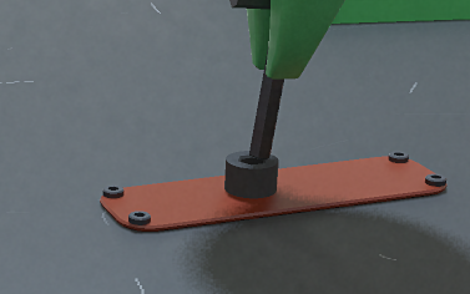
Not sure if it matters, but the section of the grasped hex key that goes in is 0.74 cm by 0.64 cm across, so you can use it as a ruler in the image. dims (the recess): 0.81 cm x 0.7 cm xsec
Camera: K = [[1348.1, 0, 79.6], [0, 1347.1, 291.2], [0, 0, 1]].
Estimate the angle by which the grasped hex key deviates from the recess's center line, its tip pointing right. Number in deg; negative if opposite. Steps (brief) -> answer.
Tip at (259,155)
20 mm back along its center line: (270,94)
If it were straight, that would be at (263,94)
The difference has a component of 7.1 px right
At about 3.27 px/mm, that's 7.1 / 3.27 = 2.2 mm
Its upper end leans asin(2.2 / 20) = 6° that way, so its tip points left
Answer: -6
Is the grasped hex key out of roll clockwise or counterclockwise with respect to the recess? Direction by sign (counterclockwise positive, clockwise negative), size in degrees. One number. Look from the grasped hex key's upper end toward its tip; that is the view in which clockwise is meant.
-3
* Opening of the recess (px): (252,159)
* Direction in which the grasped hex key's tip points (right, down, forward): [-0.11, 0.89, 0.44]
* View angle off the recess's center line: 70 degrees
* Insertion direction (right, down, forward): [0.00, 0.90, 0.43]
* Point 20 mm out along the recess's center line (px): (256,98)
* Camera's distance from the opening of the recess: 43.0 cm
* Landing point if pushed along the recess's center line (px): (259,159)
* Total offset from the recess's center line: 2.2 mm
